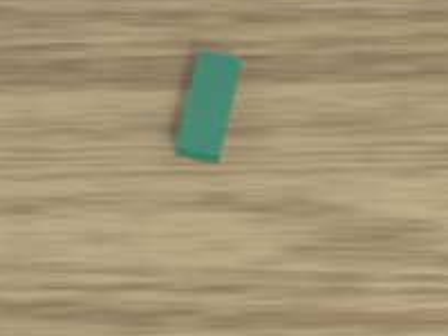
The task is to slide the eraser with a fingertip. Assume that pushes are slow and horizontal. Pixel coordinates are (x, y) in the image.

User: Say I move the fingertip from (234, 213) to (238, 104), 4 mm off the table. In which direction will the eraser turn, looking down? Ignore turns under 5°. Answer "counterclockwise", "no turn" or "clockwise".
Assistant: no turn
